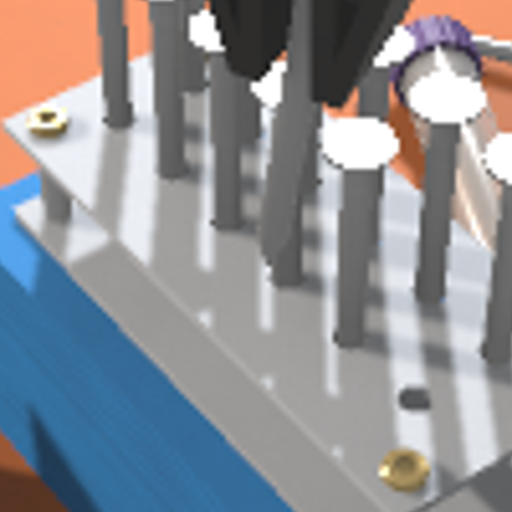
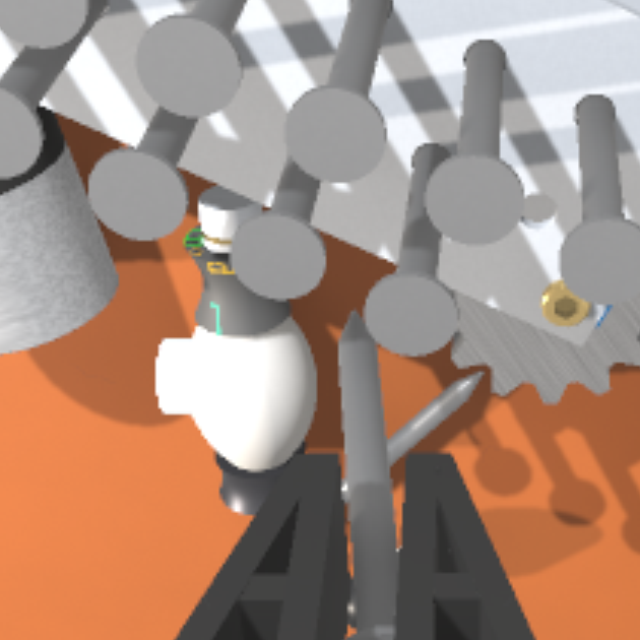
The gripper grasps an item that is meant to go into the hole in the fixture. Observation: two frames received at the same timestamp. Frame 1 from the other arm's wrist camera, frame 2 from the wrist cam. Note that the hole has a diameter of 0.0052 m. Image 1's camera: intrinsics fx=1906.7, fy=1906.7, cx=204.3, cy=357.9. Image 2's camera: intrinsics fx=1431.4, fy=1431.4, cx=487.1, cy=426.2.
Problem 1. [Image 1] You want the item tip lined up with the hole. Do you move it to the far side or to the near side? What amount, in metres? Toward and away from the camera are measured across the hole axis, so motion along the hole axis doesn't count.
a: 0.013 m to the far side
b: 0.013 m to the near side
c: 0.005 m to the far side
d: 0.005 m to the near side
d
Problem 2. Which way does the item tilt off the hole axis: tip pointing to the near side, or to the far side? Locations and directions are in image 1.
far side
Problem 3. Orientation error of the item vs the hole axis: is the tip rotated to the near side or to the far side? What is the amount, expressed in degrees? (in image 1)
far side, 6°
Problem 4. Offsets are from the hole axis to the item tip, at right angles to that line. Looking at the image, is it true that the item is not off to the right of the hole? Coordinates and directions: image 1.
Yes
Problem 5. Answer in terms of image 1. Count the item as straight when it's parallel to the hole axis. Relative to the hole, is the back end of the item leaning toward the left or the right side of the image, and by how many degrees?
Toward the right side, 7 degrees
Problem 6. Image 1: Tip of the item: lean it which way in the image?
Right
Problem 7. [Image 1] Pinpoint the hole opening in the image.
(416, 399)
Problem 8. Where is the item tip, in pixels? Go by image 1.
(267, 265)
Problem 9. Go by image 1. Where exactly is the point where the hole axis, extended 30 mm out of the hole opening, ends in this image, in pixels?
(429, 246)
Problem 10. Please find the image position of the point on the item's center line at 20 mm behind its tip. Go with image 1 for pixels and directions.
(284, 167)
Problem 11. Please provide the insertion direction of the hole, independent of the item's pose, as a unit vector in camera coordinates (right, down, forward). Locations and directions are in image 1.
[0.02, 0.67, 0.74]
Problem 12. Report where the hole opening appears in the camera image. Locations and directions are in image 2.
(537, 211)
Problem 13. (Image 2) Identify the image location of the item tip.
(354, 312)
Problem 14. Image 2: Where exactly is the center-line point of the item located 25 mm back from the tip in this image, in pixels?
(365, 445)
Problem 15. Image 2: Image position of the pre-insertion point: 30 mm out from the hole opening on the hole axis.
(537, 336)
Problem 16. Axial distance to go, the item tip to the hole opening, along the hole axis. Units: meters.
0.020 m
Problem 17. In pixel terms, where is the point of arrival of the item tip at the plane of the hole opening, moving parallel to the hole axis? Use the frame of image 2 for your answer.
(370, 232)
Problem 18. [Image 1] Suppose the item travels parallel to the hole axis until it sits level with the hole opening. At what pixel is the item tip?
(267, 363)
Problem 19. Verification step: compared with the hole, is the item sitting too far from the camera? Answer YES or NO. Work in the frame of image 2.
YES
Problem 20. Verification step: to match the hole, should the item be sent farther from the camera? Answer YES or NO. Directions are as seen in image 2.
NO
